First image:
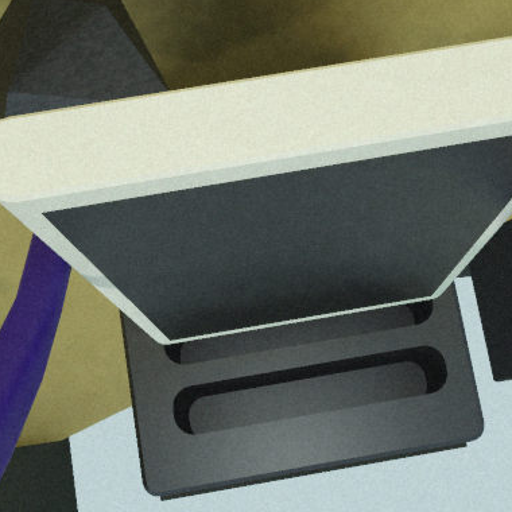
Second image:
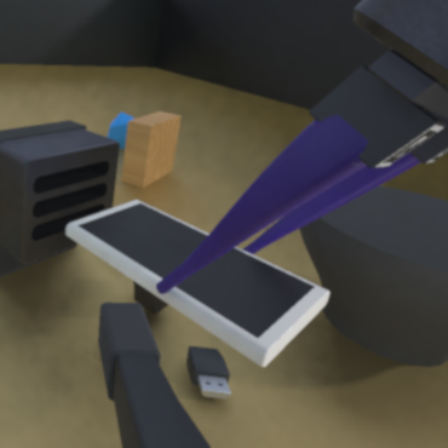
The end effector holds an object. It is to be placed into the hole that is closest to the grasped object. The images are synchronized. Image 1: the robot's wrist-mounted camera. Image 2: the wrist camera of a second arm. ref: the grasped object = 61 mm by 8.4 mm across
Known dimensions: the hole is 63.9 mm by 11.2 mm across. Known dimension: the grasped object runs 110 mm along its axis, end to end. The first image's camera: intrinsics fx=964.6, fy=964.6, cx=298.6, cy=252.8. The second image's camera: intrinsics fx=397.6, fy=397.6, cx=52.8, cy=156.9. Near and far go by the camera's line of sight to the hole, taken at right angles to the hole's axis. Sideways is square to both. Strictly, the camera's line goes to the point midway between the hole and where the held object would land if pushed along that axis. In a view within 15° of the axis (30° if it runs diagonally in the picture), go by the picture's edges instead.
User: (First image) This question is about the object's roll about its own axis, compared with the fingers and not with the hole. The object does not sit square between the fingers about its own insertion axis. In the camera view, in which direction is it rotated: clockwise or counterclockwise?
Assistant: Counterclockwise

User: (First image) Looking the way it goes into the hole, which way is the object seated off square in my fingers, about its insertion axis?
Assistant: Counterclockwise
